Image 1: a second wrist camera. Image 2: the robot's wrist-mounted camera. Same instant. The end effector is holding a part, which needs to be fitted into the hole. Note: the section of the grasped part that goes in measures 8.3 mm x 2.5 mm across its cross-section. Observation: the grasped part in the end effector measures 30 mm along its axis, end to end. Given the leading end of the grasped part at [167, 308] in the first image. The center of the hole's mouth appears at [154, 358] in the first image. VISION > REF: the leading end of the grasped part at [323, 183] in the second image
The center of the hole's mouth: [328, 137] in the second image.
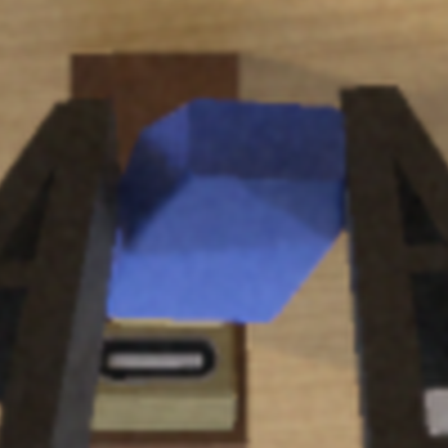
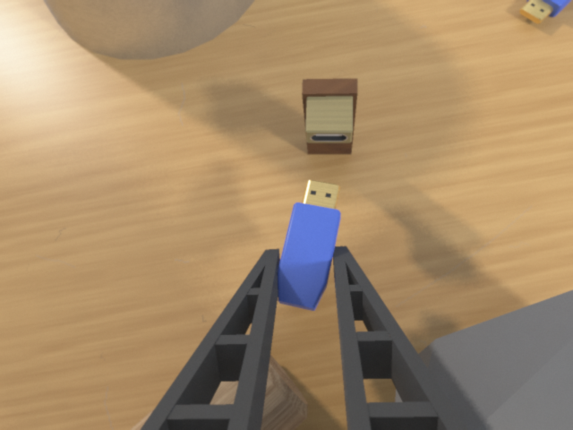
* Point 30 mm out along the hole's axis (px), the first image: [144, 221]
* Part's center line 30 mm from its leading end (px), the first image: [265, 142]
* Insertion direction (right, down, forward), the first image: [0.03, 0.46, 0.89]
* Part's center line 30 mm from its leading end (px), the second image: [296, 304]
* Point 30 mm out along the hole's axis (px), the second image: [326, 252]
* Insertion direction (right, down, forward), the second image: [0.05, -0.94, 0.33]
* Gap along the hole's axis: 12.7 mm
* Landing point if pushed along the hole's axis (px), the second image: [324, 137]
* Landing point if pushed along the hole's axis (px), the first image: [169, 359]
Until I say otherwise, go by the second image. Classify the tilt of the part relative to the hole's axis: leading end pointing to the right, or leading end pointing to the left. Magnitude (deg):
Right, 10°
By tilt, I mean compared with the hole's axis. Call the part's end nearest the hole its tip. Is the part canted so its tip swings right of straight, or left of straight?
Right
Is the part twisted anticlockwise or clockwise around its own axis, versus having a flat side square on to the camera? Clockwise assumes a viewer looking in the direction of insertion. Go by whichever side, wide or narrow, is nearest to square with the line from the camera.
Anticlockwise
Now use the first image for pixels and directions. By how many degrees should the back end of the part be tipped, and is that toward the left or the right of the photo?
10°, toward the left.
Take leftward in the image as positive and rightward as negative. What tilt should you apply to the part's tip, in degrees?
-10°
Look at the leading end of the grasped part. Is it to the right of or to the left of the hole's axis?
Right
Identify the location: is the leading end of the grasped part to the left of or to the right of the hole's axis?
Right
